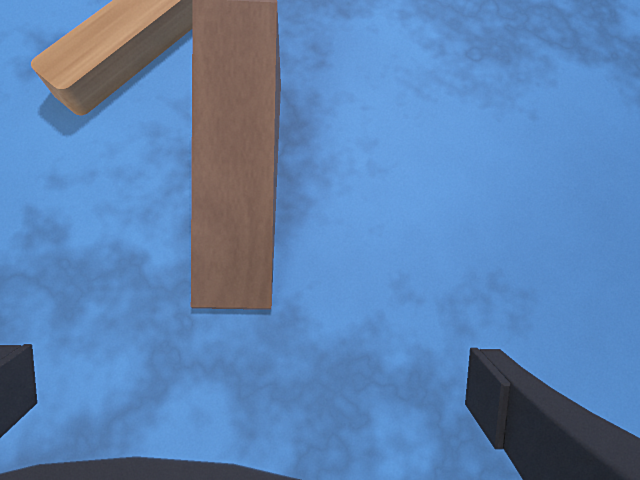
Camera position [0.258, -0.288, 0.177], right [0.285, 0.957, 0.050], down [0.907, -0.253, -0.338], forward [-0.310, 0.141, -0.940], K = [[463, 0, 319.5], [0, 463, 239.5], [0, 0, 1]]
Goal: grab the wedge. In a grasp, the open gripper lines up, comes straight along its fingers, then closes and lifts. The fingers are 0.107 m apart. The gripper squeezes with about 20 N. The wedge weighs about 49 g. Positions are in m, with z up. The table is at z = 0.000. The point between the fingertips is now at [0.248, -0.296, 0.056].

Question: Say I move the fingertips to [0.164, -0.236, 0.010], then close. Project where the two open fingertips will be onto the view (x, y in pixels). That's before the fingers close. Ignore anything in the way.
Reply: [225, 134] and [480, 142]

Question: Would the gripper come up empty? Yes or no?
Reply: Yes

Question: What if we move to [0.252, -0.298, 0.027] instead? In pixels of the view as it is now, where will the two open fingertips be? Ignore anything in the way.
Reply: [80, 396] and [433, 397]

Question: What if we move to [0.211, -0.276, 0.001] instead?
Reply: [154, 272] and [426, 276]

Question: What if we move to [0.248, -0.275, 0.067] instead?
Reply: [106, 343] and [563, 346]
